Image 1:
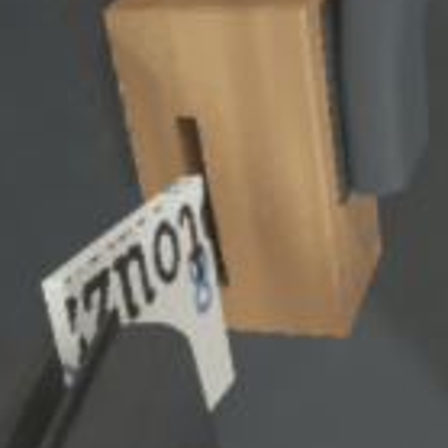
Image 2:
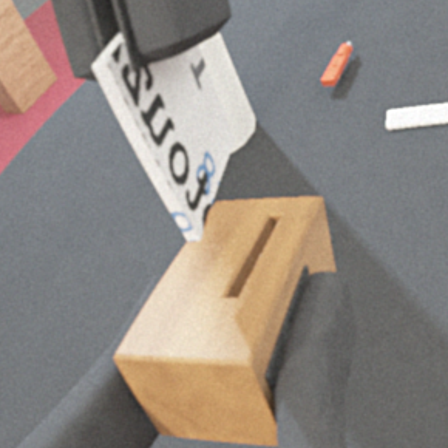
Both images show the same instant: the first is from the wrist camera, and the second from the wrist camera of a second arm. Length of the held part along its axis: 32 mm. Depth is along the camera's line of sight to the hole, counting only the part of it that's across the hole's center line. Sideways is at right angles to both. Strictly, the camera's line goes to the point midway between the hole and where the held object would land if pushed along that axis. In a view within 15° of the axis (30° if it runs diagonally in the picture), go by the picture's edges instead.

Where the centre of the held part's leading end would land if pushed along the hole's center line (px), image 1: (244, 219)
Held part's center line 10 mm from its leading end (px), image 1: (175, 314)
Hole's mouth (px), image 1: (202, 209)

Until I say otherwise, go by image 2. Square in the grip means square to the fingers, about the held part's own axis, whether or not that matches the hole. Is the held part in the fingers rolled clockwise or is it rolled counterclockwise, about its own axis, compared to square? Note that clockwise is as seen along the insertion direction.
Counterclockwise
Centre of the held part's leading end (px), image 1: (208, 280)
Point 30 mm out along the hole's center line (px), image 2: (215, 83)
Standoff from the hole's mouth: 12.3 mm

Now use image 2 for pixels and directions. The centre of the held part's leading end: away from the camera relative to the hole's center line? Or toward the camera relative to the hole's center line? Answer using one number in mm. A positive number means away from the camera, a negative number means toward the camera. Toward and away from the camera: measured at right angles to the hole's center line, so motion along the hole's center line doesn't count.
3.7

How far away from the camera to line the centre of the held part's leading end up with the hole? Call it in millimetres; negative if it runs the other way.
-3.7
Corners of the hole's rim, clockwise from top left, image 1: (174, 119), (194, 120), (228, 291), (210, 290)
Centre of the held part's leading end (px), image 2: (213, 186)

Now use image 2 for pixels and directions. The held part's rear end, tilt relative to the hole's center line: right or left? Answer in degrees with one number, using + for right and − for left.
-9
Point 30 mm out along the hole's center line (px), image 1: (101, 373)
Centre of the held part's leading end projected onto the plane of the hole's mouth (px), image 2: (230, 247)
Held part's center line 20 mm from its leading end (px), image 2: (167, 87)

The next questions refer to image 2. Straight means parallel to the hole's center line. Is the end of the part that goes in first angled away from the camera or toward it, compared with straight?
away

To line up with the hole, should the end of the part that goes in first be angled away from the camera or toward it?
toward

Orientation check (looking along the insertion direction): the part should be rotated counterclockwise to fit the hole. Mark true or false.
False

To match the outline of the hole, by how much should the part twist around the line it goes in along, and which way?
Clockwise, 4°.
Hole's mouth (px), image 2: (254, 250)
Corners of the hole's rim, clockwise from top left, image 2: (269, 214), (281, 213), (237, 296), (223, 296)
